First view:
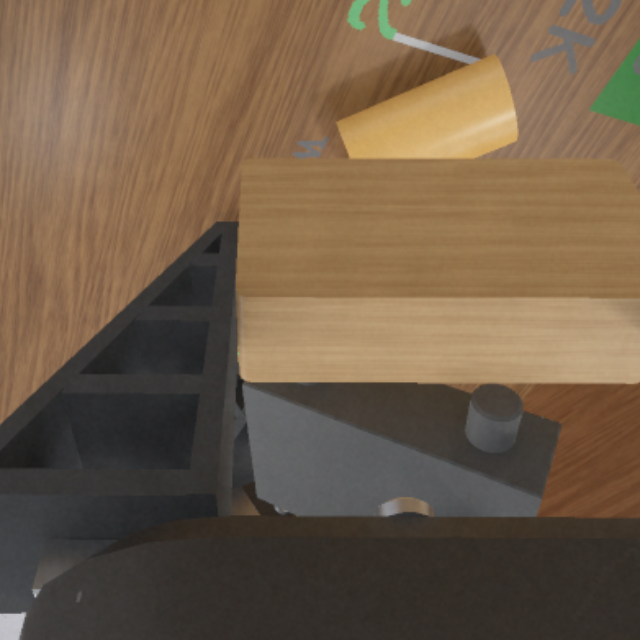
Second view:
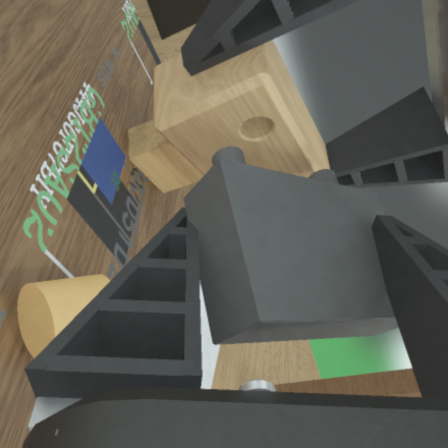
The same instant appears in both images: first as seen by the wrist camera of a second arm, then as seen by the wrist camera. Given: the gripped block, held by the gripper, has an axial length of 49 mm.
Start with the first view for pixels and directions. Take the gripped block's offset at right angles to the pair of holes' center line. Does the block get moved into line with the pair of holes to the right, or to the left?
right
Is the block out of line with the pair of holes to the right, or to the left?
left
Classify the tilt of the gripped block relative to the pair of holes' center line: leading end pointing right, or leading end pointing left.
Left
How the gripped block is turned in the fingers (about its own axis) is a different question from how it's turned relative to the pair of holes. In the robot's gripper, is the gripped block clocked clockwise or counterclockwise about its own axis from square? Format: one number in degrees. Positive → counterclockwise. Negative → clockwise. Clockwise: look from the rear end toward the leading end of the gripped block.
-28
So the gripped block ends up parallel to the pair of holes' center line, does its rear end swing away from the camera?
Yes
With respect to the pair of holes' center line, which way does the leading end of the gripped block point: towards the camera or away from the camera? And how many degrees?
Away, 5°
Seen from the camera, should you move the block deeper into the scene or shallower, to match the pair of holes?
Deeper
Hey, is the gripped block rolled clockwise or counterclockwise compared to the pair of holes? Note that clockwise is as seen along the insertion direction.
Counterclockwise
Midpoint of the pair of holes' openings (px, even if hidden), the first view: (434, 345)
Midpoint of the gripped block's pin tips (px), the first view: (396, 366)
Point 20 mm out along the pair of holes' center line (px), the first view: (416, 409)
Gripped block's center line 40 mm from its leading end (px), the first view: (387, 496)
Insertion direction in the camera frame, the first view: [0.00, -0.70, -0.71]
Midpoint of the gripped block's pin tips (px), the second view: (276, 166)
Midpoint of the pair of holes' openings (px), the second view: (279, 162)
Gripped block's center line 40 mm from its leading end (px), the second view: (318, 296)
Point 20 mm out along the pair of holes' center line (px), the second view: (287, 220)
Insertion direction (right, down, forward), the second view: [-0.03, -0.92, 0.39]
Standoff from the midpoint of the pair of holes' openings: 0.5 cm
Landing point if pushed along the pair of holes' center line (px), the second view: (274, 151)
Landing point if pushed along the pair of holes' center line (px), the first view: (400, 347)
